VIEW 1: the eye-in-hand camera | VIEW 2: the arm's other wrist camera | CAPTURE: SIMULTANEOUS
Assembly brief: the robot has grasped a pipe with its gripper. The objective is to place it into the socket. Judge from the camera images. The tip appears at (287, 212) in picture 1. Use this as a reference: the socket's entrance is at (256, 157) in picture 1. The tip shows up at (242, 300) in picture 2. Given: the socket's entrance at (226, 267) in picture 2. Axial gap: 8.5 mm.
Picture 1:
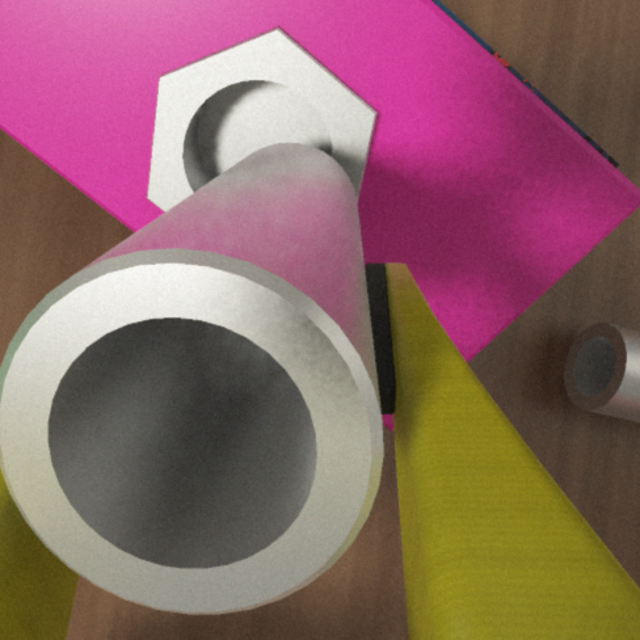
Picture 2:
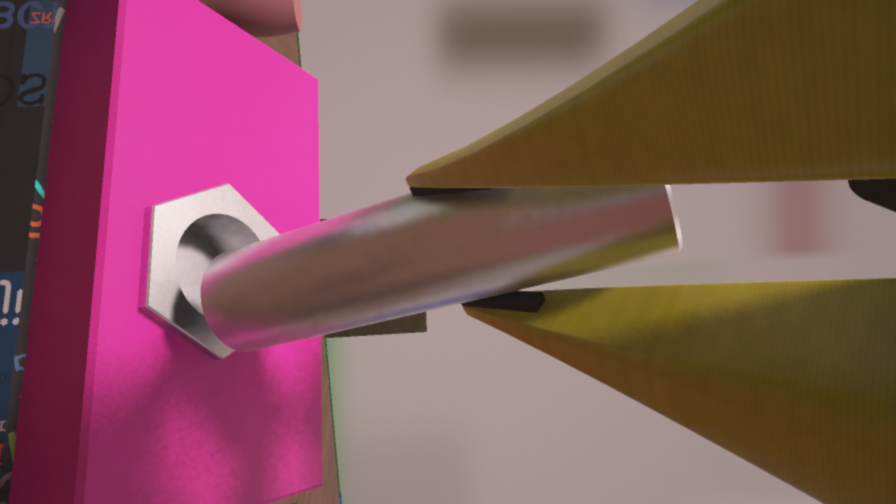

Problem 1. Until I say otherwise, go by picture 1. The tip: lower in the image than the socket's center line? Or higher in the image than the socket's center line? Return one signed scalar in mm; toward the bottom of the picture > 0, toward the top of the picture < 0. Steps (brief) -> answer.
Tip at (287, 212), socket at (256, 157)
Gap along the axis ≈ 8.5 mm
Pushed straight in, it lands at (290, 199)
Its miss has a component of 40.7 px toward the bottom of the picture
Scale that way ≈ 5.4 px/mm
Offset = 40.7 / 5.4 = 7.5 mm
Final answer: 7.5

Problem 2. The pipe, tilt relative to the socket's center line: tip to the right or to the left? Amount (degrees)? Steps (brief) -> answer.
Tip at (287, 212)
50 mm back along its center line: (257, 279)
If it were straight, that would be at (264, 337)
The difference has a component of 8.1 px to the left
At about 8.74 px/mm, that's 8.1 / 8.74 = 0.9 mm
Its tail end leans asin(0.9 / 50) = 1° that way, so its tip points to the right
Final answer: Right, 1°

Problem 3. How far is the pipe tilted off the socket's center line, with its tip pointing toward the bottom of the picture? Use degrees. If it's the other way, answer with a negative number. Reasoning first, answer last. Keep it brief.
Tip at (287, 212)
50 mm back along its center line: (257, 279)
If it were straight, that would be at (264, 337)
The difference has a component of 56.1 px toward the top of the picture
At about 8.02 px/mm, that's 56.1 / 8.02 = 7.0 mm
Its tail end leans asin(7.0 / 50) = 8° that way, so its tip points toward the bottom of the picture
Final answer: 8
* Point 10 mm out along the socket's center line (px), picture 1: (251, 170)
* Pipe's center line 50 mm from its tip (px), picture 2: (434, 247)
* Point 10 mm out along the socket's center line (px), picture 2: (254, 260)
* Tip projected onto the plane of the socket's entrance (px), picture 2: (218, 305)

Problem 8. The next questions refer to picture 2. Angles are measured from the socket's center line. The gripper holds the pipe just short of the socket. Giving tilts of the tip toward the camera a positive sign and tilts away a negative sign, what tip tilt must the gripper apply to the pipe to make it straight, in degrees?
-7°

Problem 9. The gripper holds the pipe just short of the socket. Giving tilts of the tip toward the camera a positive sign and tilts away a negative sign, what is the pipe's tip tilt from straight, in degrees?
+7°
